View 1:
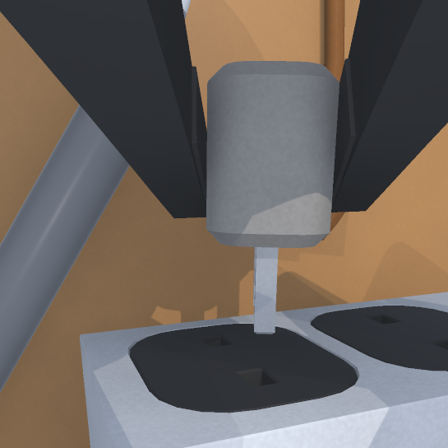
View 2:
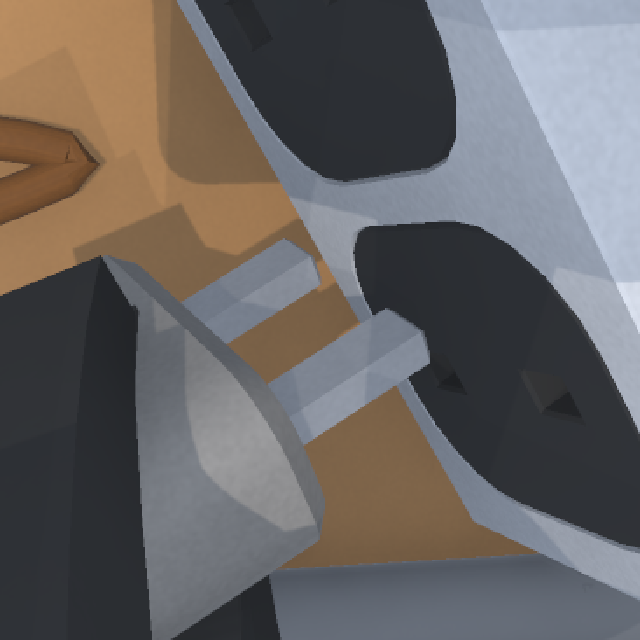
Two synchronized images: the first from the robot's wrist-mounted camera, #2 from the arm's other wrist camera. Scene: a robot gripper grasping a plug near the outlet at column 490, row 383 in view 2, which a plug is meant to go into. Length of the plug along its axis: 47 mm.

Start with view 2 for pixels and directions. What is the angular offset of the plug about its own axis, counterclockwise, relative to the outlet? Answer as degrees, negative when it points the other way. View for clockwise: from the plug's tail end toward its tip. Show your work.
Across its tip, its midline runs from (350, 278) to (360, 307)
Matched to the outlet, that would run from (346, 277) to (363, 309)
So it's rolled about 22° clockwise
So: -22

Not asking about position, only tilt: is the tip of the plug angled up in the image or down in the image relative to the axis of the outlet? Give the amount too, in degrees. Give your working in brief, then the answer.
Tip at (355, 293)
20 mm back along its center line: (201, 391)
If it were straight, that would be at (205, 397)
The difference has a component of 7.1 px up in the image
At about 9.39 px/mm, that's 7.1 / 9.39 = 0.8 mm
Its tail end leans asin(0.8 / 20) = 2° that way, so its tip points down in the image
So: down, 2°

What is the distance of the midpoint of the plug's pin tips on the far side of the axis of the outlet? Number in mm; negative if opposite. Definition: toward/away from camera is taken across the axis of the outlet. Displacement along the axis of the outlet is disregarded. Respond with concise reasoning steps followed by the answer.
View 2: tip at (355, 293), outlet at (490, 383)
View 1: tip at (262, 316), outlet at (234, 356)
Let g be the gap along the axis, d the offset away from view 2's camera, and s the offset downward in view 2
s ≈ -15.8 mm
In view 2 it looks 5.8 mm out along the axis: 0.94 g + 0.35 d + 0.03 s = 5.8
In view 1 it looks 6.2 mm across the axis (right is positive): -0.62 d - 0.78 s = 6.2
Solving: g = 3.0 mm, d = 9.9 mm
So: 9.9

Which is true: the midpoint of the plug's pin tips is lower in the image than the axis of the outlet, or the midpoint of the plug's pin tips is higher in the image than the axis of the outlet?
higher

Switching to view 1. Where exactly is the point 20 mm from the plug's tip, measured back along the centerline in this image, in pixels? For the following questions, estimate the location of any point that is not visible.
(265, 224)

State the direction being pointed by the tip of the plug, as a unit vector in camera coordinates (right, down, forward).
[-0.02, 0.97, 0.24]

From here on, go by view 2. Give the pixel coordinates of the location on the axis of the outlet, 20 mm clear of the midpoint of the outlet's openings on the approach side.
(330, 497)

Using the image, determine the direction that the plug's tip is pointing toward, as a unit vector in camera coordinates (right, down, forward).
[0.83, -0.54, 0.12]

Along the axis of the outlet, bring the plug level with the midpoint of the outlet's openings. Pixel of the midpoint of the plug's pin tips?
(377, 277)

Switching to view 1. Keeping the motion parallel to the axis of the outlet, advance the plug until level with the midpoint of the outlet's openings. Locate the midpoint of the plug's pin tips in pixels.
(262, 329)
